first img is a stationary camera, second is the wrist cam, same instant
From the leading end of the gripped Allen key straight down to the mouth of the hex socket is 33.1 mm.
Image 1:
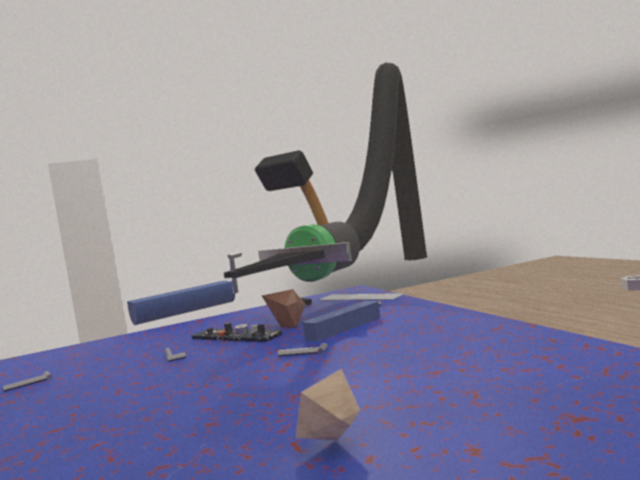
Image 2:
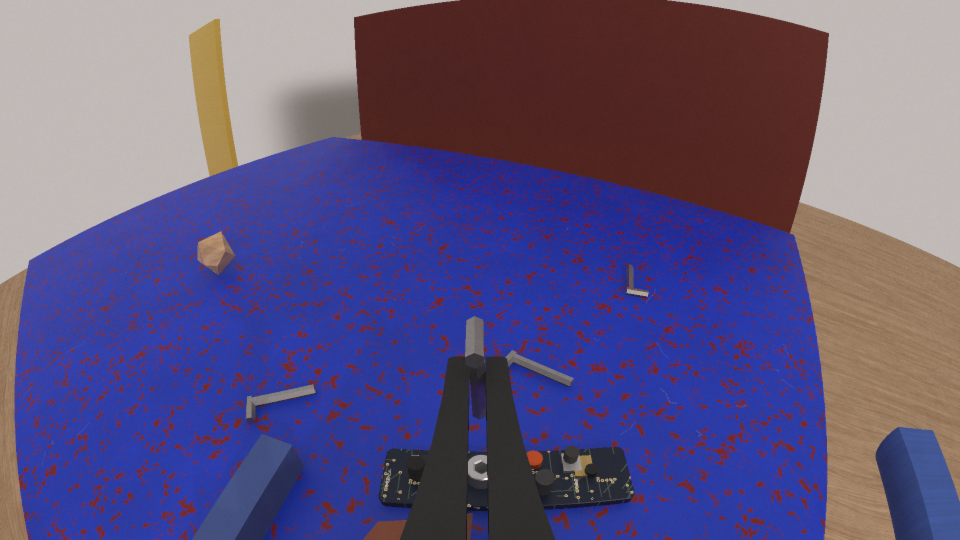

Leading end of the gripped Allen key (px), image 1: [236, 293]
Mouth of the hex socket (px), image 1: [241, 325]
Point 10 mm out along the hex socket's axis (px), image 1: [239, 315]
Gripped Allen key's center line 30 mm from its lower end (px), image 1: [232, 262]
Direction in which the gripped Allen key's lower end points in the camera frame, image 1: [0.11, 0.99, 0.10]
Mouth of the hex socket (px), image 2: [481, 466]
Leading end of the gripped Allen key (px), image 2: [479, 413]
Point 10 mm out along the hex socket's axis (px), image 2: [481, 452]
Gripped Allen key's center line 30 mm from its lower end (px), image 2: [475, 347]
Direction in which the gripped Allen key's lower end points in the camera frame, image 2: [0.04, 0.86, 0.51]
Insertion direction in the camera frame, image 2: [0.00, 0.86, 0.52]
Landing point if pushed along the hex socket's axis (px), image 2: [479, 465]
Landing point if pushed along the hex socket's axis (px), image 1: [241, 326]

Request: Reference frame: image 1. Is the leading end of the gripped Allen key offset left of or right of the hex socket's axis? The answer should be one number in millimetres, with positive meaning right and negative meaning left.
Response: 0.1
